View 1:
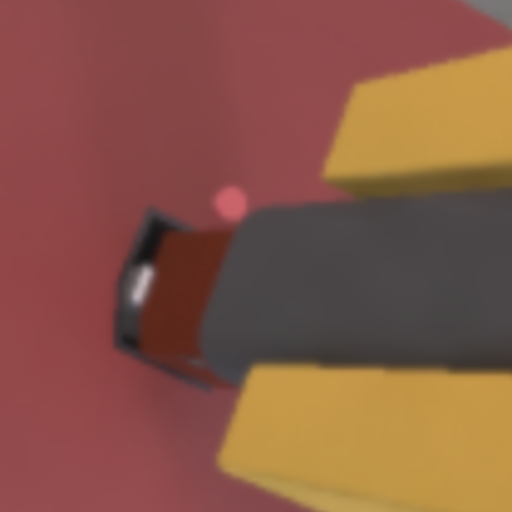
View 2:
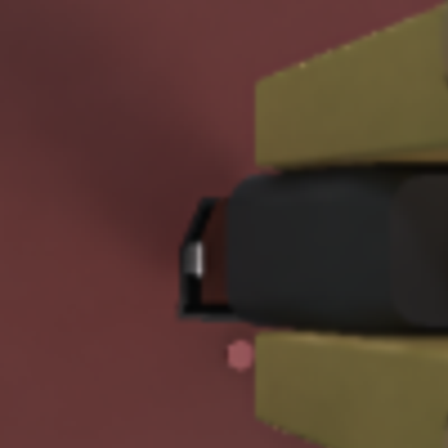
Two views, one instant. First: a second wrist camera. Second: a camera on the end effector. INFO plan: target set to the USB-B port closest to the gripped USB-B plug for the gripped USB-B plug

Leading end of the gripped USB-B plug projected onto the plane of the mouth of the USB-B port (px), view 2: (242, 249)

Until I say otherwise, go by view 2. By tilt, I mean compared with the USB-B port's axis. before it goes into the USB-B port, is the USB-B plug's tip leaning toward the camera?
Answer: no

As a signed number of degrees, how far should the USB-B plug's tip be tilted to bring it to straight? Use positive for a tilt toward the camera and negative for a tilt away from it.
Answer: +5°

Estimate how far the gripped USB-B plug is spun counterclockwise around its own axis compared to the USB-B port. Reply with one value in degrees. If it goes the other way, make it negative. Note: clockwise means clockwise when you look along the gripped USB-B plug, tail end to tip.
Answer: 2
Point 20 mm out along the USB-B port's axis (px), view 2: (350, 266)
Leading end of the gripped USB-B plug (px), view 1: (199, 315)
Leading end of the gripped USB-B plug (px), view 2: (254, 250)
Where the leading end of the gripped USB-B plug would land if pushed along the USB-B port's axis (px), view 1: (184, 316)
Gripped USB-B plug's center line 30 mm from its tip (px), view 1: (467, 315)
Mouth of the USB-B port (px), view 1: (188, 304)
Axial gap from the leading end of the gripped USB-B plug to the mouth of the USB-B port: 2.4 mm
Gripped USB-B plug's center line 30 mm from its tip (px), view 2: (390, 250)
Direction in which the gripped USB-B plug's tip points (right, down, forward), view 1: [-0.51, 0.00, 0.86]
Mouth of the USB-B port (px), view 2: (242, 260)
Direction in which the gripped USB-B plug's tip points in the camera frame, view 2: [-0.23, 0.04, 0.97]
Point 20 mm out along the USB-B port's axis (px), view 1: (327, 286)

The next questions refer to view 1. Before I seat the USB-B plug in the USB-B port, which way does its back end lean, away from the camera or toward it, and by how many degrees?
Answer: Away from the camera, by 4 degrees.

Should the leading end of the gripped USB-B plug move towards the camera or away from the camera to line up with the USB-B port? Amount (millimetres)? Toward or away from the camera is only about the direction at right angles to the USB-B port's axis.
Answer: Away, 0.4 mm
